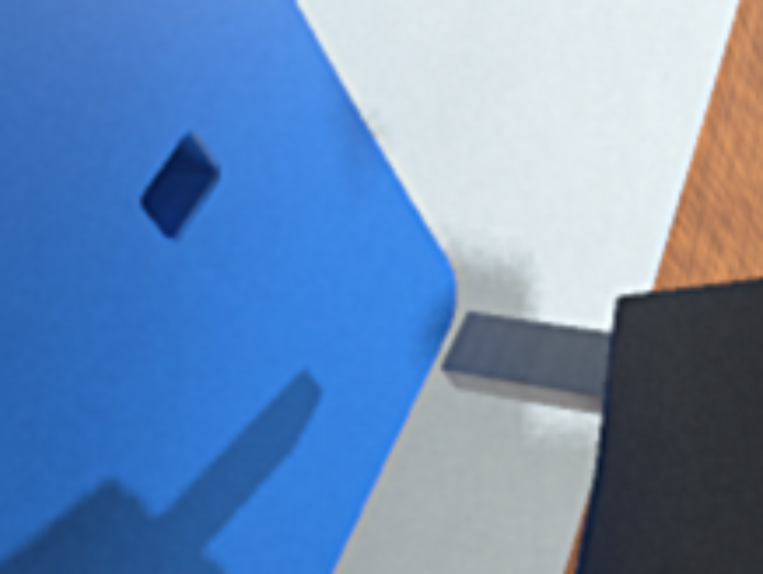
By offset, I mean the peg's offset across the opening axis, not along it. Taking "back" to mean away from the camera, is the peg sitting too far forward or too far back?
too far back
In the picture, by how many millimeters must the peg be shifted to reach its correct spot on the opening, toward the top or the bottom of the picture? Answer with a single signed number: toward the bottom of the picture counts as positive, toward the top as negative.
-12 mm
